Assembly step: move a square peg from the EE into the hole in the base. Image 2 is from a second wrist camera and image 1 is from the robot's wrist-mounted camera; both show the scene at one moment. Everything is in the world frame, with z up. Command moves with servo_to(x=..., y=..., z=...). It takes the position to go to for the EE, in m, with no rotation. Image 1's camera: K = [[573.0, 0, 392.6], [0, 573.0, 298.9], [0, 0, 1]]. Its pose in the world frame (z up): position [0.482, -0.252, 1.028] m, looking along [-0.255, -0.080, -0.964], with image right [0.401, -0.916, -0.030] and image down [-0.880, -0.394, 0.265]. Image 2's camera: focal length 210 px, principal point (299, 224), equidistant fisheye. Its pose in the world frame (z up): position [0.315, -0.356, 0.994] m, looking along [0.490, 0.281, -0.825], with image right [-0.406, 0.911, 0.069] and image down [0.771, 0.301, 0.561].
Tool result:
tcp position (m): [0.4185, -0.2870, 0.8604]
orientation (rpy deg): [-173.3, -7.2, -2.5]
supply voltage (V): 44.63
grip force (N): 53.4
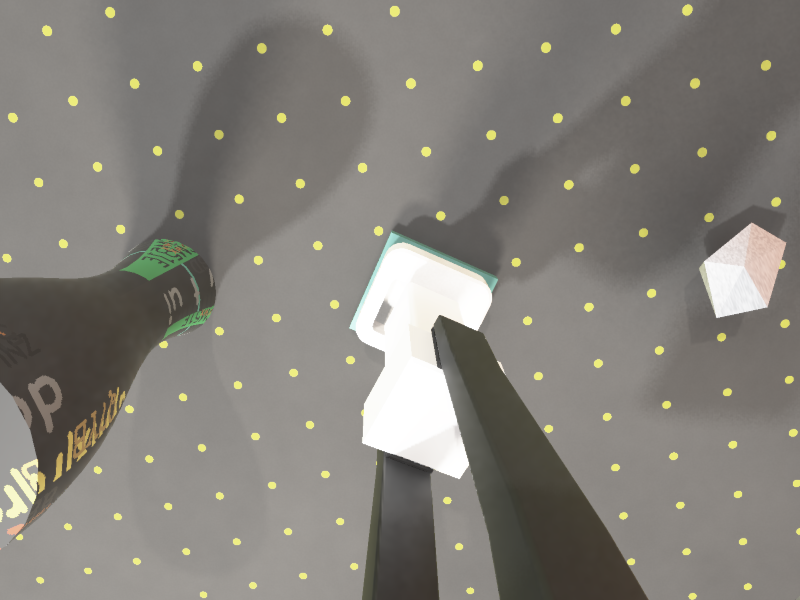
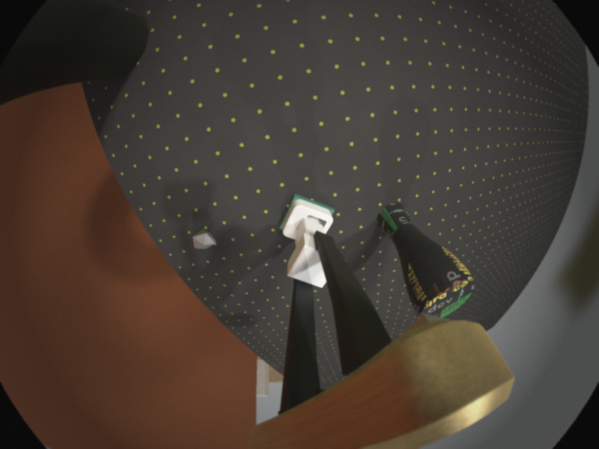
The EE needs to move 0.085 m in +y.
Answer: servo_to(x=0.4185, y=-0.2020, z=0.8604)
